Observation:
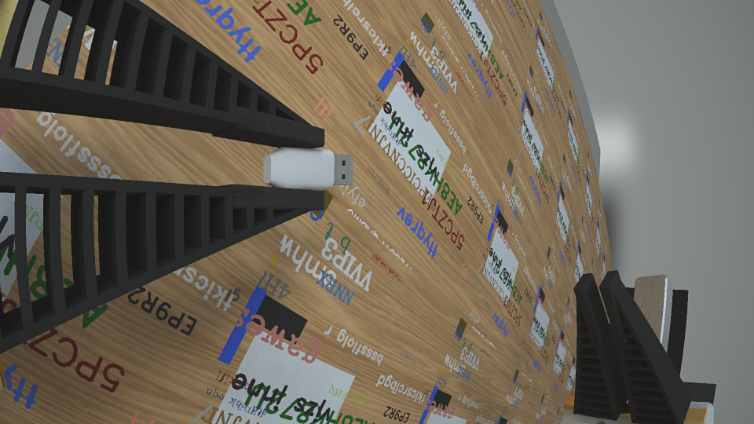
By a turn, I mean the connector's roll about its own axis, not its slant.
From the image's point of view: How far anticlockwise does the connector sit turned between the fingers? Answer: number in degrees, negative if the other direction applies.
-6
